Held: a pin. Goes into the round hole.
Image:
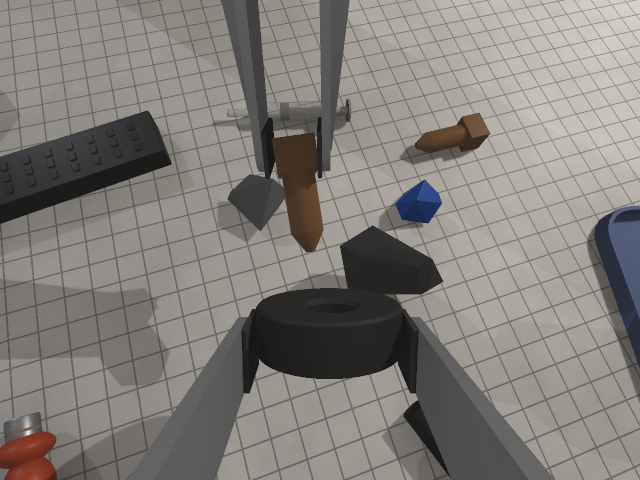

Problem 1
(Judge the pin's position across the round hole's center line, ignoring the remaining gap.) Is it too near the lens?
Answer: No
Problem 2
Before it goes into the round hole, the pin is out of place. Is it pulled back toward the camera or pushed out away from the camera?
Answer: Pushed out
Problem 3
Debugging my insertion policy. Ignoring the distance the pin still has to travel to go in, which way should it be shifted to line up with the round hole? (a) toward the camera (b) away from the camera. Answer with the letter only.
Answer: a
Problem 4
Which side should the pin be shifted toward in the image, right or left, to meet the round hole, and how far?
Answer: Right, 7.5 mm
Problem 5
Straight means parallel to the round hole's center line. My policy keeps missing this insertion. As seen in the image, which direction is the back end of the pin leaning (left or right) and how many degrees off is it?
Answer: Left, 9 degrees
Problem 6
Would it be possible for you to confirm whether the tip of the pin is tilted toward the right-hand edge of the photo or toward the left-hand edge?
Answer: It is tilted toward the right-hand edge.
